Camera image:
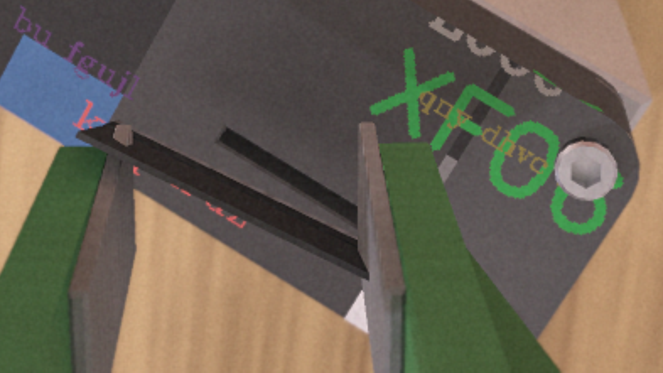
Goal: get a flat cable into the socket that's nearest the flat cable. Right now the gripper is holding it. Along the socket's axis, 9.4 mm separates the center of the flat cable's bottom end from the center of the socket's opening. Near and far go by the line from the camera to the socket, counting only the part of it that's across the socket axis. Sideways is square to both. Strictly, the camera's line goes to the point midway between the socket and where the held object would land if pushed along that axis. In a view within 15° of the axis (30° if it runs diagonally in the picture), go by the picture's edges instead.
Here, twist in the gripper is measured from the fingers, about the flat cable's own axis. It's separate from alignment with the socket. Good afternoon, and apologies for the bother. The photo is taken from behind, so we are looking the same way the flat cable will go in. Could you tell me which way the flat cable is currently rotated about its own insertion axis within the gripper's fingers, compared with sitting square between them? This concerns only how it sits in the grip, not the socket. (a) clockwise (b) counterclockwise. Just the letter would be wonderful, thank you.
a
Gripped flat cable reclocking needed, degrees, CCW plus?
+26°
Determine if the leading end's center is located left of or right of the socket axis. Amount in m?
0.0094 m left
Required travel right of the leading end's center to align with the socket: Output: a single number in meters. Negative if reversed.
+0.0094
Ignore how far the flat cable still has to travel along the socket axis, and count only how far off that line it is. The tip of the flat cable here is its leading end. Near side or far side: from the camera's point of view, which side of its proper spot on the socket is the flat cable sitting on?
Near side
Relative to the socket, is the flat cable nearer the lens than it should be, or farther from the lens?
Nearer
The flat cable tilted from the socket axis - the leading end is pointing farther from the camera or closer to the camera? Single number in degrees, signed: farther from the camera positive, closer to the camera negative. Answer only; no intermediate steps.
+18
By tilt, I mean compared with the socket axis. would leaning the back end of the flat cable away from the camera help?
yes
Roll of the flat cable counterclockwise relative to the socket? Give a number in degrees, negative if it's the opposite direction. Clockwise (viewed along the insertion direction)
+5
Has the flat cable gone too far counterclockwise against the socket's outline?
Yes
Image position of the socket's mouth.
(332, 201)
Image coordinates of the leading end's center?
(236, 182)
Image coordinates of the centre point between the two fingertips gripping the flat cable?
(246, 187)
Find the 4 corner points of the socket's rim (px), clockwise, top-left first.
(225, 127), (448, 263), (439, 276), (217, 141)
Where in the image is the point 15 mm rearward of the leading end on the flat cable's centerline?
(230, 195)
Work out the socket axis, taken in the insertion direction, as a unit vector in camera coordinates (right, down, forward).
[0.18, -0.14, 0.97]
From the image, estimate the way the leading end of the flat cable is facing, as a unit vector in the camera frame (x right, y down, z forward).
[0.00, 0.13, 0.99]
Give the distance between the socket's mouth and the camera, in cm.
13.8 cm
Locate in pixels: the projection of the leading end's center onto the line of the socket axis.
(318, 235)
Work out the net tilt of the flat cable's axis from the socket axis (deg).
19
